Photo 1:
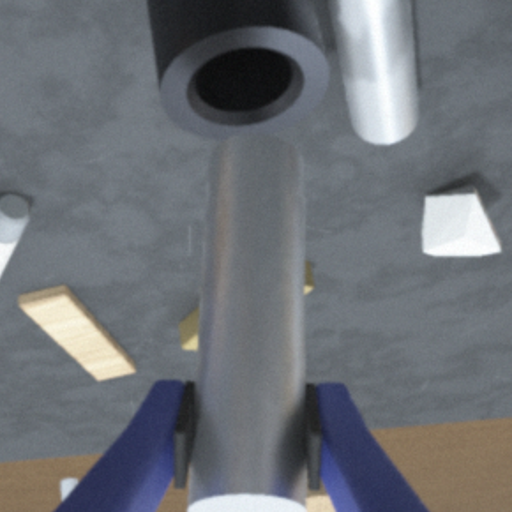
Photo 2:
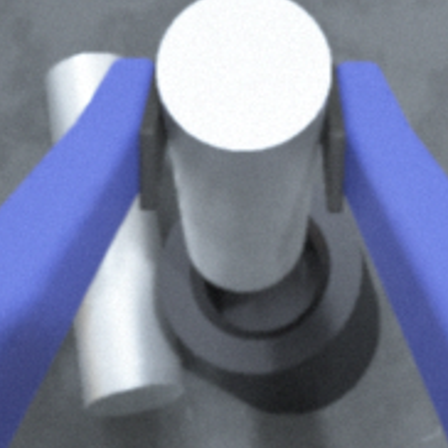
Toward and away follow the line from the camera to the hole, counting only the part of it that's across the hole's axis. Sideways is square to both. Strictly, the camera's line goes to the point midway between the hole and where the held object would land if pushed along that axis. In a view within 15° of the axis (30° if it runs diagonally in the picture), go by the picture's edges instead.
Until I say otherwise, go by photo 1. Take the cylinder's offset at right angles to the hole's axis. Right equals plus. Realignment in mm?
0.8 mm

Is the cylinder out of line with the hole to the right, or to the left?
left

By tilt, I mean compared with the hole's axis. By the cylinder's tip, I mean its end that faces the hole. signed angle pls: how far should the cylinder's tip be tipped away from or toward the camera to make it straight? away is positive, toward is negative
-5°

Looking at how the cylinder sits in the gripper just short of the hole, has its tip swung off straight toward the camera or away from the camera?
Its tip has swung 5° away from the camera.

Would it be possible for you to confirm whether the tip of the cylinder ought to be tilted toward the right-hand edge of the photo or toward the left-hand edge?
It ought to be tilted toward the left-hand edge.
